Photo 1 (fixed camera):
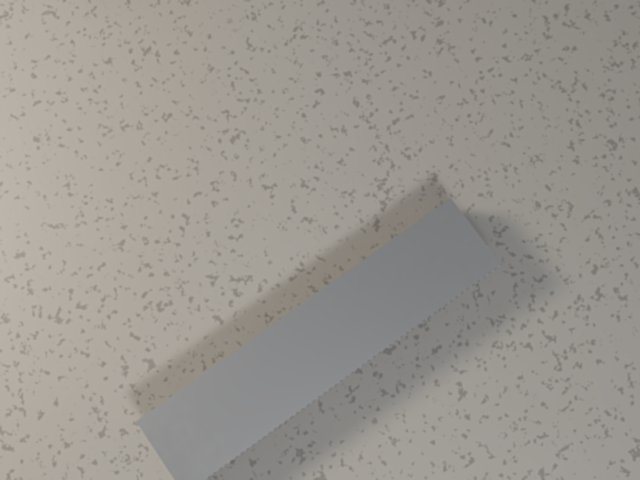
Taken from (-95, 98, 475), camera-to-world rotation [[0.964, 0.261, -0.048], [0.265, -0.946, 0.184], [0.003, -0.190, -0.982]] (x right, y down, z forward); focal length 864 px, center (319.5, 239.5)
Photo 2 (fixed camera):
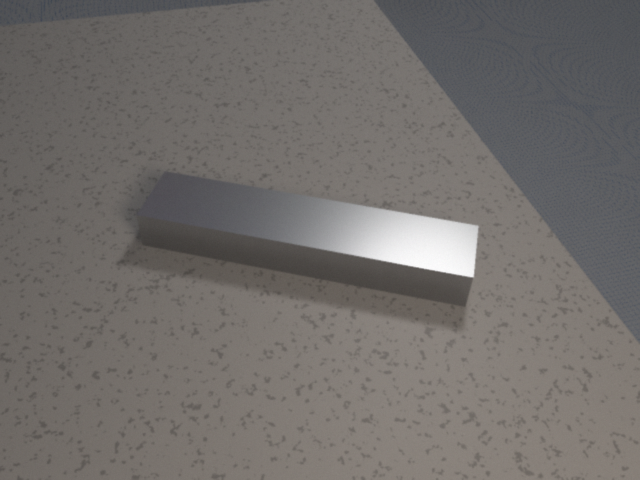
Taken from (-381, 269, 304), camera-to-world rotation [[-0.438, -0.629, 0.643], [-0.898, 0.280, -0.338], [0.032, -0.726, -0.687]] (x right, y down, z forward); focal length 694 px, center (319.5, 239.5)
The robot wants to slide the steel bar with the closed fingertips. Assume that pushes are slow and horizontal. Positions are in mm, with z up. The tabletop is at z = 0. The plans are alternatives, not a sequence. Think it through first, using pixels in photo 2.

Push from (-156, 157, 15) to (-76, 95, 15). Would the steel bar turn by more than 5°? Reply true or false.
Center of mass: (307, 235)
Path: (306, 307) to (340, 193)
Looking along the push, its line passes 12 mm right of the center of mass.
Pushing on the right turns it counterclockwise.
Answer: true

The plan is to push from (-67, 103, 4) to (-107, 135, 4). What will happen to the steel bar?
Center of mass: (307, 235)
Path: (323, 201) to (304, 252)
The line of the push goes through the center of mass.
That leaves almost no lever to turn it.
Answer: It slides along with almost no turn.

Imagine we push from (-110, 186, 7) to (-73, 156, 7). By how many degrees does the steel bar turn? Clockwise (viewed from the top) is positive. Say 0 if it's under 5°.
Center of mass: (307, 235)
Path: (226, 277) to (251, 225)
Looking along the push, its line passes 38 mm left of the center of mass.
Pushing on the left turns it clockwise.
Answer: 20

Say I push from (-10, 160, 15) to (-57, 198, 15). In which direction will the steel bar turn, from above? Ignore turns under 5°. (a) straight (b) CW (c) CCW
Center of mass: (307, 235)
Path: (211, 160) to (178, 217)
Looking along the push, its line passes 81 mm right of the center of mass.
Pushing on the right turns it counterclockwise.
Answer: c

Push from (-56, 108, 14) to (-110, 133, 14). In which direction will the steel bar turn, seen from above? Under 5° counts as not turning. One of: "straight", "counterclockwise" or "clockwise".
Center of mass: (307, 235)
Path: (308, 182) to (310, 243)
Looking along the push, its line passes 1 mm left of the center of mass.
That leaves almost no lever to turn it.
Answer: straight

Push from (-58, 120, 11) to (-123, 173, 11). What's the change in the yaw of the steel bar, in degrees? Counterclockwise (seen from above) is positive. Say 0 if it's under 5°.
Center of mass: (307, 235)
Path: (293, 191) to (256, 281)
Looking along the push, its line passes 20 mm right of the center of mass.
Pushing on the right turns it counterclockwise.
Answer: 39

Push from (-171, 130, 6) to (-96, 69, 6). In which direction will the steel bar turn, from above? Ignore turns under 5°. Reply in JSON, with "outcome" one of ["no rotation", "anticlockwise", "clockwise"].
Center of mass: (307, 235)
Path: (361, 321) to (388, 211)
Looking along the push, its line passes 44 mm right of the center of mass.
Pushing on the right turns it counterclockwise.
Answer: {"outcome": "anticlockwise"}
